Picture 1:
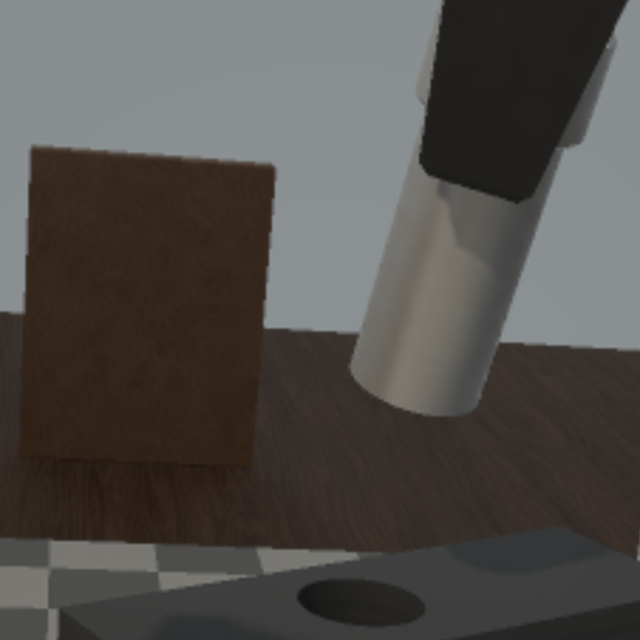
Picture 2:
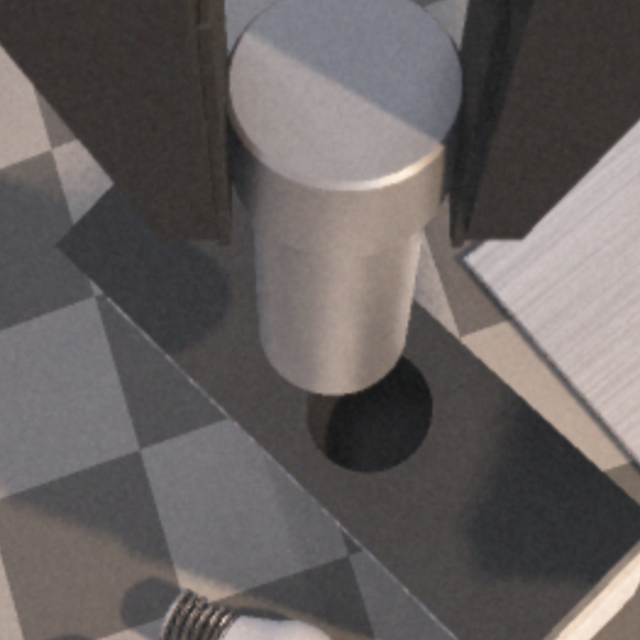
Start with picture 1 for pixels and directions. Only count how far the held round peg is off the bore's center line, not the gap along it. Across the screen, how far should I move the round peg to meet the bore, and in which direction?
3.7 mm to the left
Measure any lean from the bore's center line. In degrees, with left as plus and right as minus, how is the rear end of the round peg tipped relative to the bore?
-10°
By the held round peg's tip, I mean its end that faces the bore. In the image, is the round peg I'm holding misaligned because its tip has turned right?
No
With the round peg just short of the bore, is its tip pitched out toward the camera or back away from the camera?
Back away from the camera
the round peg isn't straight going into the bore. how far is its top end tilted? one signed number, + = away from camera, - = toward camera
-11°
